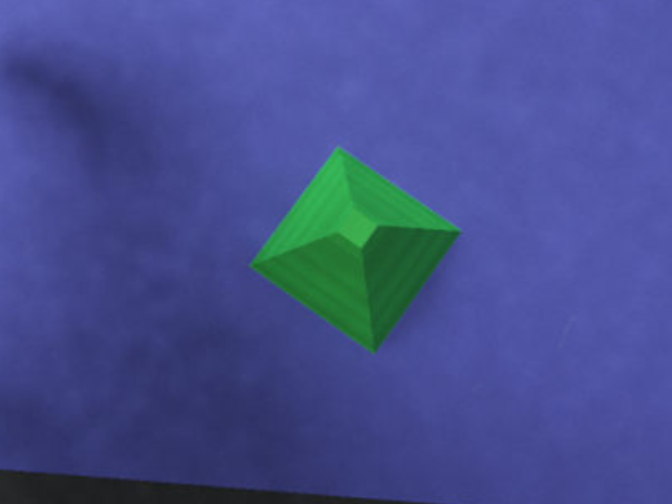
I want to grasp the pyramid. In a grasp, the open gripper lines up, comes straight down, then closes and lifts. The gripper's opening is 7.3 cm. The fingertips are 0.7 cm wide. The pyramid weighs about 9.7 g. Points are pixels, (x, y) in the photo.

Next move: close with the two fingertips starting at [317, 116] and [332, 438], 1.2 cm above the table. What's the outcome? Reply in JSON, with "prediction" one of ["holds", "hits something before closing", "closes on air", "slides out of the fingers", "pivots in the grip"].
{"prediction": "slides out of the fingers"}
